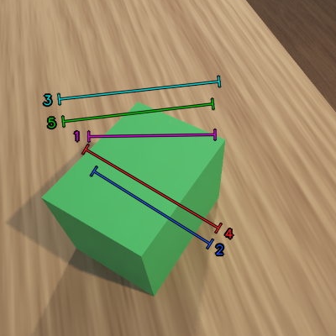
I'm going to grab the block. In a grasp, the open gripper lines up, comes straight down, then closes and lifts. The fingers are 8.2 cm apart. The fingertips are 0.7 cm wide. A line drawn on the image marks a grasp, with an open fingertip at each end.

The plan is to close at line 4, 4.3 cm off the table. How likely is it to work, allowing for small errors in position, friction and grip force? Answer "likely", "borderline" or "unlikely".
likely
